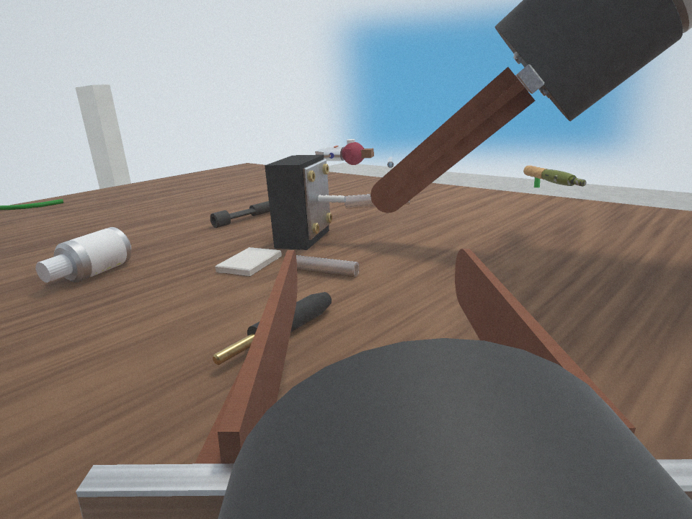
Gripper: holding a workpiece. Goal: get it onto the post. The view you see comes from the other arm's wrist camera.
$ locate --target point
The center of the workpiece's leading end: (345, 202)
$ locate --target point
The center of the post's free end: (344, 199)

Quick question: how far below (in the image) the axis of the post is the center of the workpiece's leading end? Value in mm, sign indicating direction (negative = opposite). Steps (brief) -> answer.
Leading end at (345, 202), post at (344, 199)
Gap along the axis ≈ 0.7 mm
Pushed straight on, it lands at (344, 202)
Its miss has a component of 3.3 px down in the image
Scale that way ≈ 1.69 px/mm
Offset = 3.3 / 1.69 = 2.0 mm
Answer: 2.0
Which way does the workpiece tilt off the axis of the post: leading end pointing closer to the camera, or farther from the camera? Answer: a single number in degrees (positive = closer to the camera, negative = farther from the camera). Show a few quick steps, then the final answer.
If it were straight, the workpiece would be seen about 72° from end-on
It's seen about 75° from end-on
Its back end leans 75 - 72 = 3° farther from the camera, so its leading end points closer to the camera
Answer: 3
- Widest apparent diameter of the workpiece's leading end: 13 px
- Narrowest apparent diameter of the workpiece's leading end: 3 px
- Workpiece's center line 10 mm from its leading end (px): (362, 201)
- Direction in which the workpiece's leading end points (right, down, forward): [-0.96, 0.04, 0.28]
